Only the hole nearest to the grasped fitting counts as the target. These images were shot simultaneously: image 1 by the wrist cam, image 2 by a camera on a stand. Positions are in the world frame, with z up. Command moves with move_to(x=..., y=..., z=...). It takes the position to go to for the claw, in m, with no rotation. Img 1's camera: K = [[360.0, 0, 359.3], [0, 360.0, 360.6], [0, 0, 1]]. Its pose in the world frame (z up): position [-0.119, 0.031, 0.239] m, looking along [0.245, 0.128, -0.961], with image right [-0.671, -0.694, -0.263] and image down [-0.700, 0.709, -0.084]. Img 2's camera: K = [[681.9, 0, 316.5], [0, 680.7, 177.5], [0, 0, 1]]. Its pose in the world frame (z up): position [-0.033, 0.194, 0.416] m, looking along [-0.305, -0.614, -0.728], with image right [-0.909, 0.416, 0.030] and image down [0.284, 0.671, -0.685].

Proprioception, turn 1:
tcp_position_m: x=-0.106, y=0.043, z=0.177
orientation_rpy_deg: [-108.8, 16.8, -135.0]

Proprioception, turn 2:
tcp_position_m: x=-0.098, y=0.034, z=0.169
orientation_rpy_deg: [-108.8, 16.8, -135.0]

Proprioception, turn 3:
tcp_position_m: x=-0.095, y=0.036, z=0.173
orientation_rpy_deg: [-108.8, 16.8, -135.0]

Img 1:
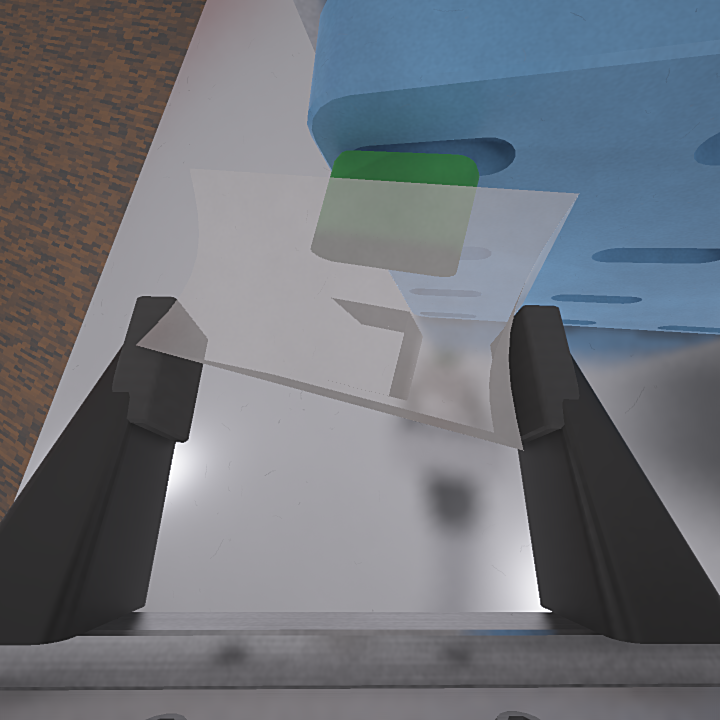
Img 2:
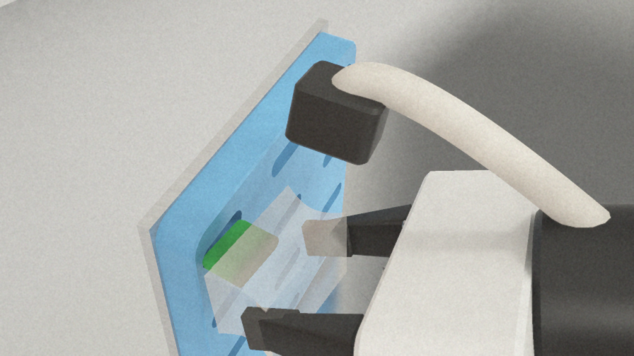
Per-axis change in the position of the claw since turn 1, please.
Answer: x=0.011, y=-0.007, z=-0.004
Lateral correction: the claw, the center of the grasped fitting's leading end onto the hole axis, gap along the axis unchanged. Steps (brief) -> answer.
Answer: Now at x=-0.095, y=0.036, z=0.173
Move by x=-0.003, y=-0.002, z=-0.003
x: -0.095 - 0.003 = -0.098
y: 0.036 - 0.002 = 0.034
z: 0.173 - 0.003 = 0.170
So: move_to(x=-0.098, y=0.034, z=0.170)
